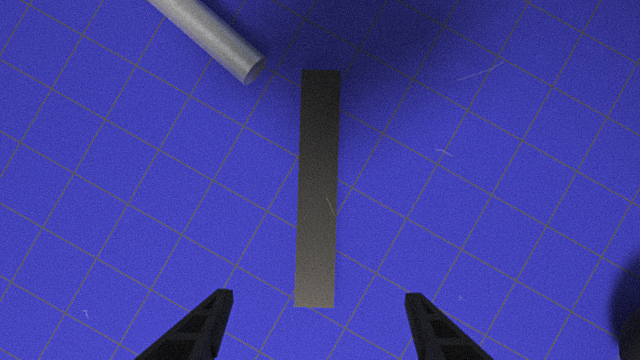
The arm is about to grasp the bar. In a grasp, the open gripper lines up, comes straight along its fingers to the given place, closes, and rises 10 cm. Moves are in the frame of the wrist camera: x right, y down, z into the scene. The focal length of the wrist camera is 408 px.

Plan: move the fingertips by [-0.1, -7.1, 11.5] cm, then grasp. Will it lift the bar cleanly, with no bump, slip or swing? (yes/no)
yes

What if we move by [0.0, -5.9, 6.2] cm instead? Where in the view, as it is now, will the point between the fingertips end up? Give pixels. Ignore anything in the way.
[319, 146]

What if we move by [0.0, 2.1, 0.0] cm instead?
[319, 355]

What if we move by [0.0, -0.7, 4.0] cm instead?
[319, 255]

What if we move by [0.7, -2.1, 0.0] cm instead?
[338, 237]

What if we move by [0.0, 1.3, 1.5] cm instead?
[319, 317]

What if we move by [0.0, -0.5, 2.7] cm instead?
[319, 265]

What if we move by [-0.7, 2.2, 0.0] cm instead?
[298, 357]
